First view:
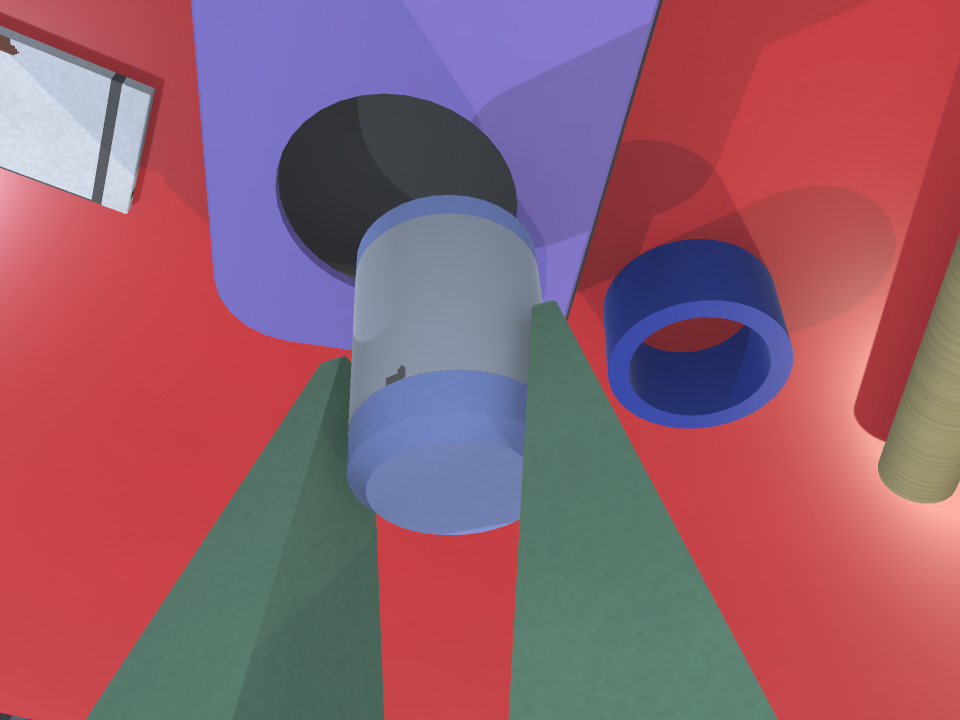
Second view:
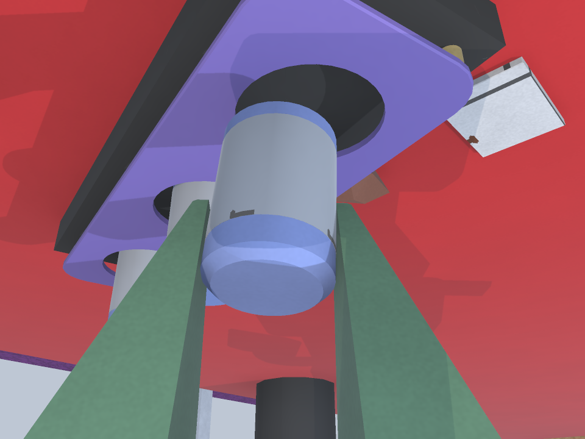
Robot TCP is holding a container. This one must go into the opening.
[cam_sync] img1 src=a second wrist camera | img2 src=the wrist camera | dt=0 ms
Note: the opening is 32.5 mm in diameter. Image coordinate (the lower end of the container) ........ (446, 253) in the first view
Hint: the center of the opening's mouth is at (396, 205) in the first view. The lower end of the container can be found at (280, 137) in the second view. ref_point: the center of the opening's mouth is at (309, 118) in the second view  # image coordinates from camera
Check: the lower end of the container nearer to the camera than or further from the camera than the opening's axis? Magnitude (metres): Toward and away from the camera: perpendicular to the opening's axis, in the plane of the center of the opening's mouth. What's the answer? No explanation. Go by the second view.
Nearer, 0.0043 m
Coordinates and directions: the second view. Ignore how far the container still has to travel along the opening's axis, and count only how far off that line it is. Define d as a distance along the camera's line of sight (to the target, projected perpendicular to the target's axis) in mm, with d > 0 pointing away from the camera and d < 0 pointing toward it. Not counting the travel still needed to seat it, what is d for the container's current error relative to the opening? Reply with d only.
-4.3
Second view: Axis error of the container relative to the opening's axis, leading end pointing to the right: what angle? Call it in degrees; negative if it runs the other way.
2.9
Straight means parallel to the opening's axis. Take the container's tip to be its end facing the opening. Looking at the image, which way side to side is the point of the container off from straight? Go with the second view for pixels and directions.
Right
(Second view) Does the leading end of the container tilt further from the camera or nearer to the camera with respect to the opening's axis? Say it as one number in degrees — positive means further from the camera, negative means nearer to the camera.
8.3
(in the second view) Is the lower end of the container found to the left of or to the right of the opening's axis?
Left
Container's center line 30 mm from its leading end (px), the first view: (454, 449)
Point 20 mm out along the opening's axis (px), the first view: (376, 302)
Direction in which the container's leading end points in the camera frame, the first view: [-0.05, -0.78, 0.63]
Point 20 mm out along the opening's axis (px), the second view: (311, 197)
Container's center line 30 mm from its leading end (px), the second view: (269, 262)
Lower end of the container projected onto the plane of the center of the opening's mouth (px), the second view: (281, 105)
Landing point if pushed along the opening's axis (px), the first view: (451, 215)
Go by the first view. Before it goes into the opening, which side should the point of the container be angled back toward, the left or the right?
It should be angled back toward the right.
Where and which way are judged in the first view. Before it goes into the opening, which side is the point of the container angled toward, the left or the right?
It's angled toward the left.
